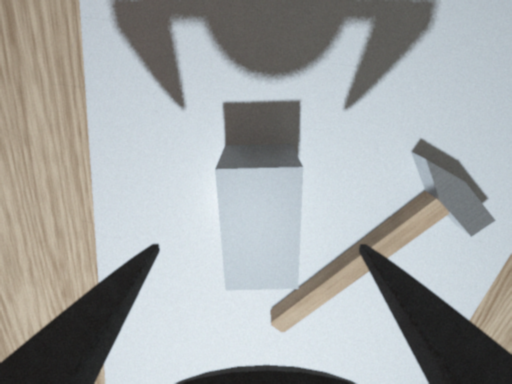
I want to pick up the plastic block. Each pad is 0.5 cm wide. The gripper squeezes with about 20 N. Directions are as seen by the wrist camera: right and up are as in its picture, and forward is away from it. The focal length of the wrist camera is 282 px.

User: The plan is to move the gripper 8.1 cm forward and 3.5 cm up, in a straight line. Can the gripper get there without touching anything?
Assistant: Yes.

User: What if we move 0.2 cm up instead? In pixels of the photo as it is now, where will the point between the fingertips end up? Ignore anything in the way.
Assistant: (259, 242)

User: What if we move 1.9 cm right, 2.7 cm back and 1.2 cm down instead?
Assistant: (308, 290)

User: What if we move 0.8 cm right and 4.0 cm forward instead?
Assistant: (271, 235)

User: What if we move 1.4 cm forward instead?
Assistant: (258, 242)
